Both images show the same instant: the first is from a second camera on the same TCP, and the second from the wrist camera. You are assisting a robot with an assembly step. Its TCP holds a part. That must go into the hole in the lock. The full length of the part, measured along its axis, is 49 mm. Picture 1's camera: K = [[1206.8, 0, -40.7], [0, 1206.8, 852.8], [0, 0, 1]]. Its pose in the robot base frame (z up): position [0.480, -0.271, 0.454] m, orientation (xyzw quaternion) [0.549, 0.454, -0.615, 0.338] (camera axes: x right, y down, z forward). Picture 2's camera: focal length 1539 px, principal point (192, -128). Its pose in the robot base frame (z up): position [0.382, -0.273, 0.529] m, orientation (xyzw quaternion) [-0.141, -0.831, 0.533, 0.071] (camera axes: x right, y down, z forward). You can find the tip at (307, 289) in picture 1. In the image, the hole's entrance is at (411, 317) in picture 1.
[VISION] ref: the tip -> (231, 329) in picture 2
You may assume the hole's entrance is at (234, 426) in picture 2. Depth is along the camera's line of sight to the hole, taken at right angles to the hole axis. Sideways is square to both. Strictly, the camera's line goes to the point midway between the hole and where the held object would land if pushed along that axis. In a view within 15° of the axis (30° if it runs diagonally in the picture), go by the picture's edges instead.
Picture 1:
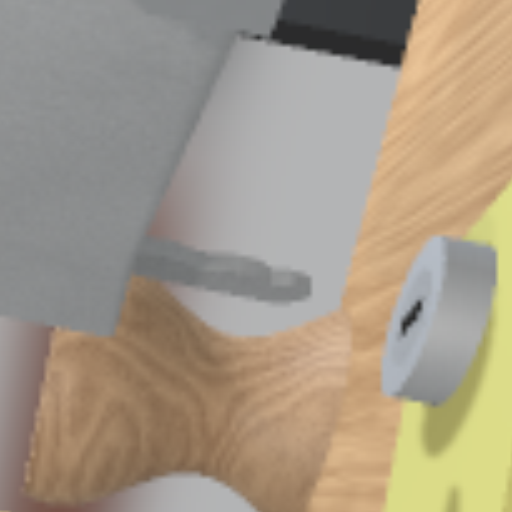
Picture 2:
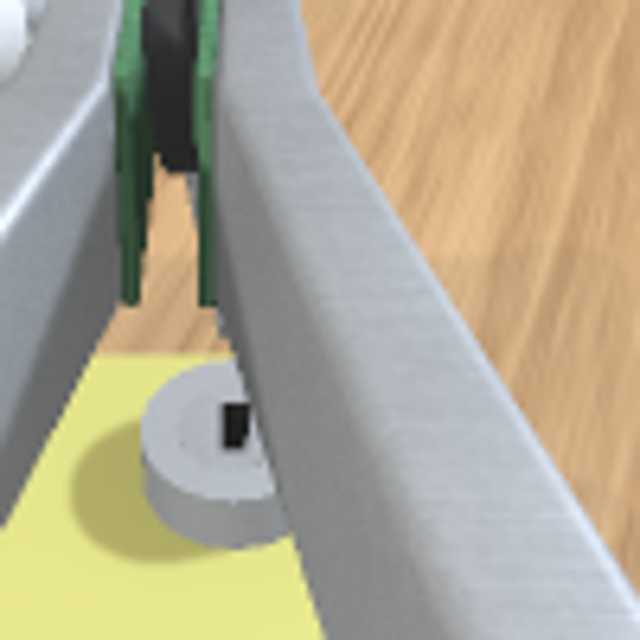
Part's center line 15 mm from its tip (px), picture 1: (202, 267)
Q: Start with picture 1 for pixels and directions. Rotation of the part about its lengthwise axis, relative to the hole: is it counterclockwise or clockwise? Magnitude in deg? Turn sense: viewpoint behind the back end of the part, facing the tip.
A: Hard to tell from this view: somewhere between 9 degrees clockwise and 22 degrees counterclockwise. I'd look again from closer, or from another side.
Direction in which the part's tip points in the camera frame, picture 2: [0.13, 0.80, 0.58]
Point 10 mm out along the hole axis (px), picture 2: (232, 354)
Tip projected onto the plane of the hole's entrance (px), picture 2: (234, 439)
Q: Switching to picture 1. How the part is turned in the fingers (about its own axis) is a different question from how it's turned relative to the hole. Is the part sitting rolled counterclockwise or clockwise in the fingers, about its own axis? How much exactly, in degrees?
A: Unclear from this view: probably between 13 degrees clockwise and 18 degrees counterclockwise. A closer look or another angle would help.
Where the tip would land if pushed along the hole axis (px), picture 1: (416, 311)
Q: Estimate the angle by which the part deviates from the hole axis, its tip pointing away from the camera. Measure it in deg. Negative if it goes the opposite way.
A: +12
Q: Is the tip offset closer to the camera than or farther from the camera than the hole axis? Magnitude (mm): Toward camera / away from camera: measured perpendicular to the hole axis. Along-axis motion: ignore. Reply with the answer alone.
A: 1.6 mm closer
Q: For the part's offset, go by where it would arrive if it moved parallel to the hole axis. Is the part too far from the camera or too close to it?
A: Too close to the camera, by 1.6 mm.
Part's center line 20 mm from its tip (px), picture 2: (206, 197)
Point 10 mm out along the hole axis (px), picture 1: (339, 303)
